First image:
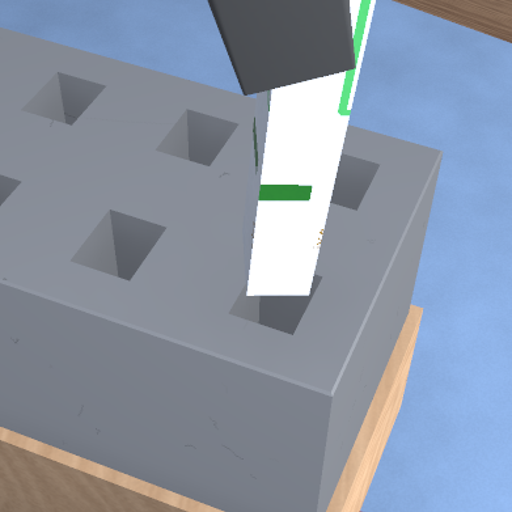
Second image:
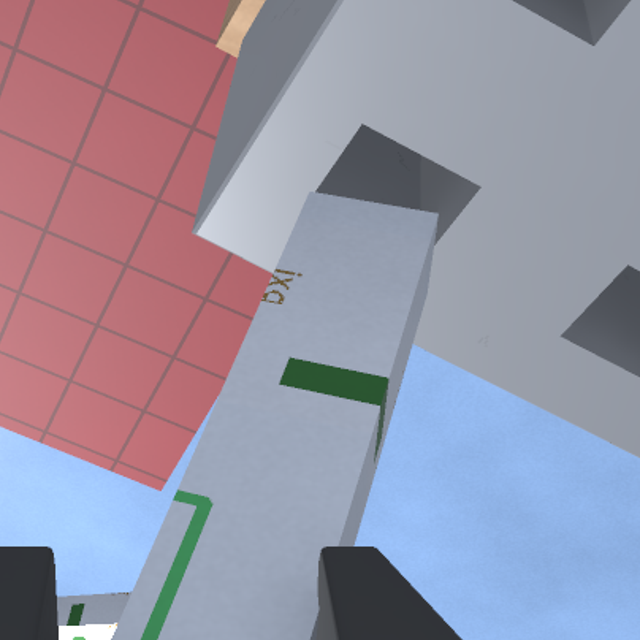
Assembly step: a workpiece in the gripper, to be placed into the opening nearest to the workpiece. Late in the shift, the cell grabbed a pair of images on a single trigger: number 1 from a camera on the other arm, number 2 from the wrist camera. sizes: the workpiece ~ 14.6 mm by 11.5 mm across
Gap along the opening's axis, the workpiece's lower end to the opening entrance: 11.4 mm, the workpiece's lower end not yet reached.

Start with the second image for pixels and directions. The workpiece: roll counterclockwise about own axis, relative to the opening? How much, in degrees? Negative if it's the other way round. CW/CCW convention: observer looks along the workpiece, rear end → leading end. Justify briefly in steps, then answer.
Across its leading end, its midline runs from (308, 230) to (433, 252)
Matched to the opening, that would run from (316, 208) to (423, 274)
So it's rolled about 27° counterclockwise
Answer: 27
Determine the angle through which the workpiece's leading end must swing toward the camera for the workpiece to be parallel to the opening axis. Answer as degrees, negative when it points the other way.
-2
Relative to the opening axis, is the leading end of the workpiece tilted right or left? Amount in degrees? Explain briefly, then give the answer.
Leading end at (370, 241)
50 mm back along its center line: (249, 573)
If it were straight, that would be at (347, 574)
The difference has a component of 99.2 px left
At about 11.75 px/mm, that's 99.2 / 11.75 = 8.4 mm
Its rear end leans asin(8.4 / 50) = 10° that way, so its leading end points right
Answer: right, 10°
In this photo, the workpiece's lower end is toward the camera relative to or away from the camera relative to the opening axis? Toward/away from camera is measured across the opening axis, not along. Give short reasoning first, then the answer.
The second image: leading end at (370, 241), opening at (392, 196)
The first image: leading end at (274, 263), opening at (276, 294)
Let g be the gap along the axis, d the offset away from the second image's camera, and s the offset to the right in the second image
s ≈ -2.3 mm
In the second image it looks 5.2 mm out along the axis: 0.53 g + 0.85 d + 0.01 s = 5.2
In the first image it looks -0.6 mm across the axis (right is positive): 0.99 d - 0.17 s = -0.6
Solving: g = 11.5 mm, d = -1.0 mm
Answer: toward
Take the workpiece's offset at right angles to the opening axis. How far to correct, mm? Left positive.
-2.3 mm
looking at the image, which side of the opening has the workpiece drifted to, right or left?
left
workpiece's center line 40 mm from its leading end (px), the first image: (299, 113)
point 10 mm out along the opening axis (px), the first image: (278, 259)
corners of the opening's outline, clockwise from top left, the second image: (362, 123), (481, 187), (419, 264), (305, 205)
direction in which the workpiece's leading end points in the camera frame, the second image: [0.32, -0.62, 0.72]
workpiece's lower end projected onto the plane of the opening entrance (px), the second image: (373, 188)
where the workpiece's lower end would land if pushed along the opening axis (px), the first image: (272, 303)
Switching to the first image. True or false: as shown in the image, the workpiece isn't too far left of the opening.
False
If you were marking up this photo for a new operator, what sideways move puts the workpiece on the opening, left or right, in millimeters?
Right, 0.6 mm
